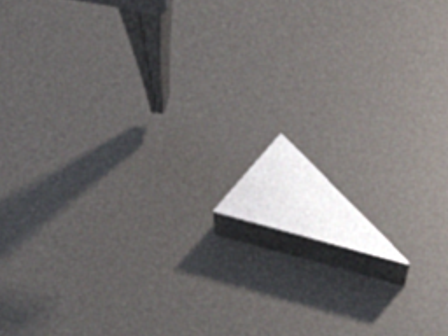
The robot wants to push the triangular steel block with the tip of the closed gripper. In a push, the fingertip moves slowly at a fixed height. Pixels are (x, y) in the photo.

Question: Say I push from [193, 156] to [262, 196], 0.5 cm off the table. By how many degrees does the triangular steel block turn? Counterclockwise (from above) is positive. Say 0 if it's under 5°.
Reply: 0

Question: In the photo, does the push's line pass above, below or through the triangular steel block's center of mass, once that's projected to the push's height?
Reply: Through it

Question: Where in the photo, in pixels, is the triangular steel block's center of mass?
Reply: [299, 213]

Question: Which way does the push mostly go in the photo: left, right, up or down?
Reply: right
